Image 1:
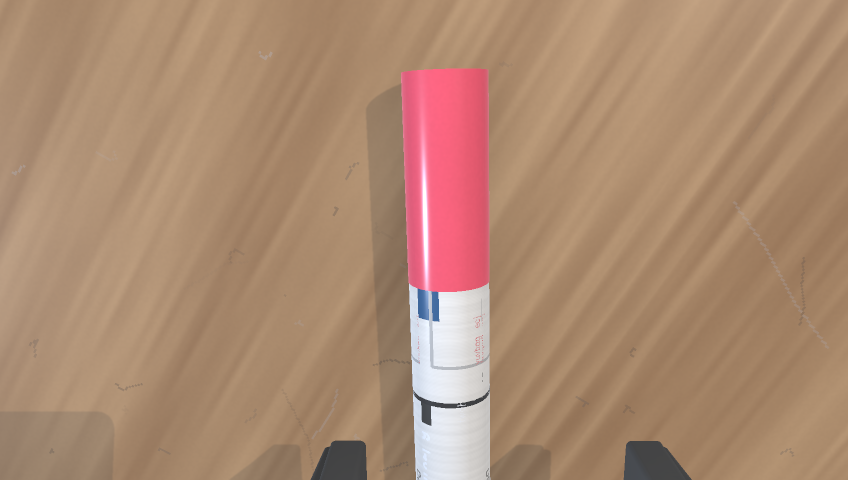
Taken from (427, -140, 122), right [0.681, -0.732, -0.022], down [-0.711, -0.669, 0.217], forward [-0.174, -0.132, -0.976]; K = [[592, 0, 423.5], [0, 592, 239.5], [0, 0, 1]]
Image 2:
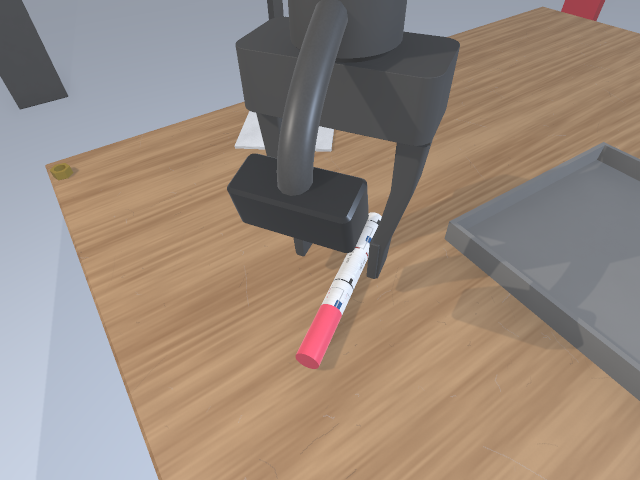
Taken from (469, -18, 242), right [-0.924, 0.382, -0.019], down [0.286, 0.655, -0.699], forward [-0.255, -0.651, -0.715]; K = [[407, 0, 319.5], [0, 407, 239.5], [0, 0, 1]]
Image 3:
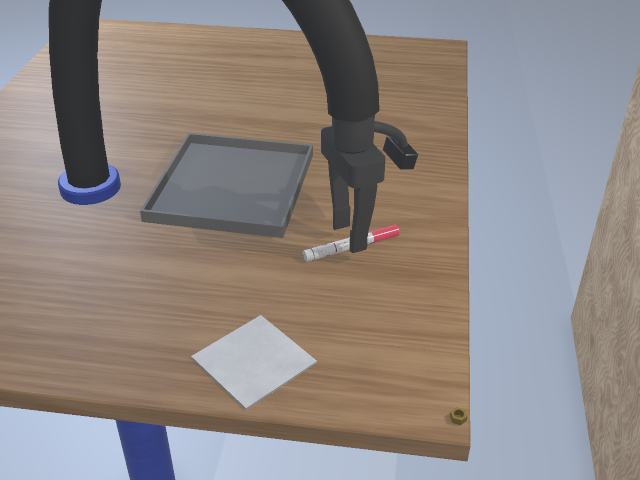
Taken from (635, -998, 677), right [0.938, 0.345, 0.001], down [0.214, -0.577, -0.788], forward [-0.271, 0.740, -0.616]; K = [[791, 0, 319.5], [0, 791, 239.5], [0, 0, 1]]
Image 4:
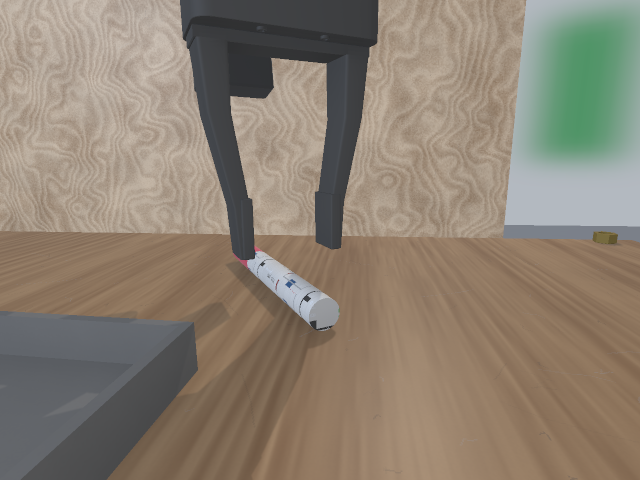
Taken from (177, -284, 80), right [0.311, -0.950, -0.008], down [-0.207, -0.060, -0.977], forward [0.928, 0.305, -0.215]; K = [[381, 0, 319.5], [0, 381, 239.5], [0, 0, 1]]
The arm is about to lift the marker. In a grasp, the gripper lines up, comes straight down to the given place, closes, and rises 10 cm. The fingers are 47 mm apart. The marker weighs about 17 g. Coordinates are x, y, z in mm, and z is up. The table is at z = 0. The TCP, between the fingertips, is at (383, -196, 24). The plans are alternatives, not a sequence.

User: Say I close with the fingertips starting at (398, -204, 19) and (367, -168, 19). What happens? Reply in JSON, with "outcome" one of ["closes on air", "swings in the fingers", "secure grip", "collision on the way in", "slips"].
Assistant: {"outcome": "closes on air"}

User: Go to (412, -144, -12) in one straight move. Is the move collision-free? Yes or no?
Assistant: No

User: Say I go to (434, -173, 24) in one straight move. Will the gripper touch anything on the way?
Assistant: No
